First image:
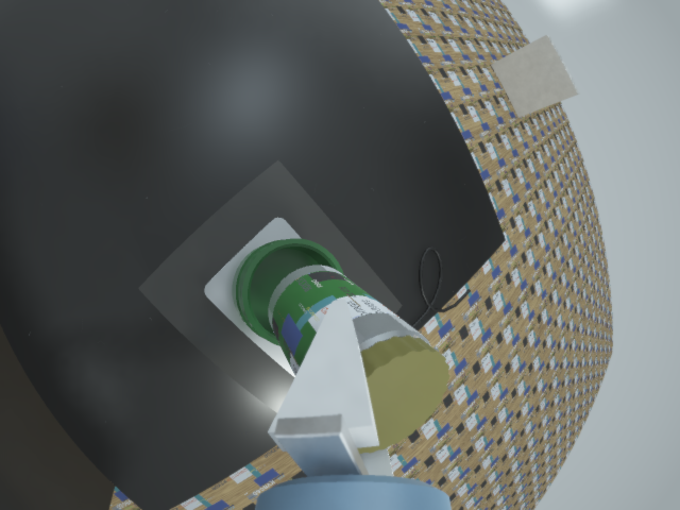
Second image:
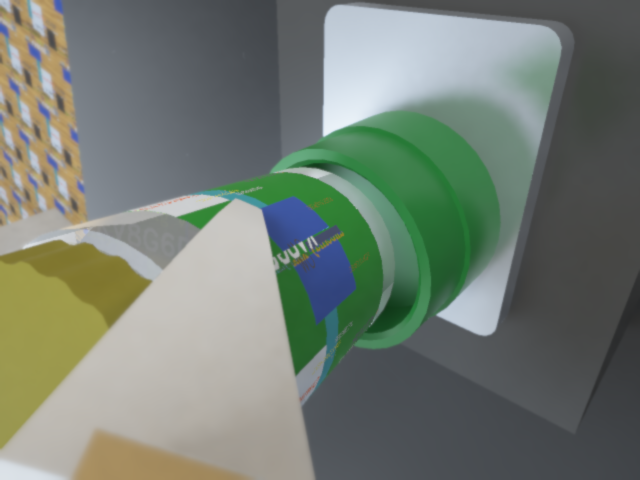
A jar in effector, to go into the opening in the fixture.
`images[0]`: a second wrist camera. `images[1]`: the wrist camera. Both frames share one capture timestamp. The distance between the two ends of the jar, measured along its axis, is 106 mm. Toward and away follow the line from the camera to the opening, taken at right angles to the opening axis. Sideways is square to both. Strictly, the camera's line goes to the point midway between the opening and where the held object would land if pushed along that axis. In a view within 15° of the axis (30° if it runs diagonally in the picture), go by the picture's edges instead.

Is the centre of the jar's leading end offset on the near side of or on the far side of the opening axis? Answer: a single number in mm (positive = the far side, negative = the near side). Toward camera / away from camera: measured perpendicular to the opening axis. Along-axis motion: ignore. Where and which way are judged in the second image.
-8

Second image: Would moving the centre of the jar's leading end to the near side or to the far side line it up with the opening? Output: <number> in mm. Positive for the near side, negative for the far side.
-8

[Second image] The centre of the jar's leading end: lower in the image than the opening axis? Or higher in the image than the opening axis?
higher

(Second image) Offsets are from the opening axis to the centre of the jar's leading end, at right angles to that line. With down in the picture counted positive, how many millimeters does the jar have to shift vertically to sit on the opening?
4 mm

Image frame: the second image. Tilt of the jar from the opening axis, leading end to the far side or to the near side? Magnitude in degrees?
far side, 19 degrees
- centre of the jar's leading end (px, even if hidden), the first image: (311, 306)
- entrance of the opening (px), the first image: (297, 293)
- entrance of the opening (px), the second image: (334, 254)
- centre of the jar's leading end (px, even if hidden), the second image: (310, 256)
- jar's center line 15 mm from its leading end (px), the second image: (290, 268)
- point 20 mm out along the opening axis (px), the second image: (300, 276)
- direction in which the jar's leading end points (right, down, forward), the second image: [0.42, -0.25, 0.87]
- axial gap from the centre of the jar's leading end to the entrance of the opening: 17 mm
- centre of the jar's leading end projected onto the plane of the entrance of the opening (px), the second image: (340, 237)
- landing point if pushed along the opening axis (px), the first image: (303, 304)
